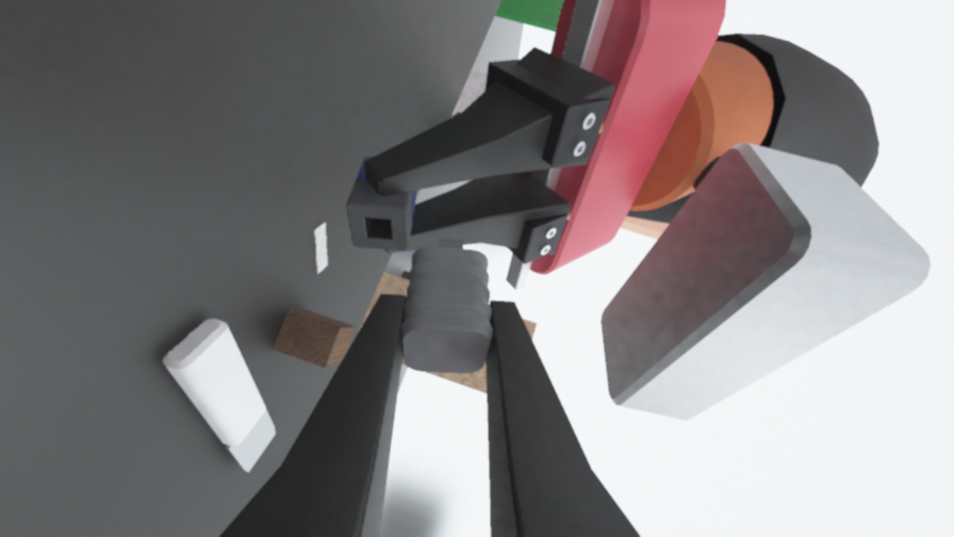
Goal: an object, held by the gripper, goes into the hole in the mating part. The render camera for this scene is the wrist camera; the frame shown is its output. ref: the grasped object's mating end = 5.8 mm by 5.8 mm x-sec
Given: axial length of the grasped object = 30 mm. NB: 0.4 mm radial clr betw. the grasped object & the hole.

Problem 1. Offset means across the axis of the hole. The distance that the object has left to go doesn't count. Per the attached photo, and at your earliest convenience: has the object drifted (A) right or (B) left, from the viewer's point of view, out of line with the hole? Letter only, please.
A
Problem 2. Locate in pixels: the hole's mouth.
[378, 228]
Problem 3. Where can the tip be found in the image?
[450, 247]
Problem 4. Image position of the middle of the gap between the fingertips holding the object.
[447, 310]
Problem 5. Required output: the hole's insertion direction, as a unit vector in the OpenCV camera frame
[-0.02, -0.71, 0.70]
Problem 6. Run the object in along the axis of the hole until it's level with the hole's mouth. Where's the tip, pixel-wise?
[451, 229]
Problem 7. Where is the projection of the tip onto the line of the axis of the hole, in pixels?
[373, 246]
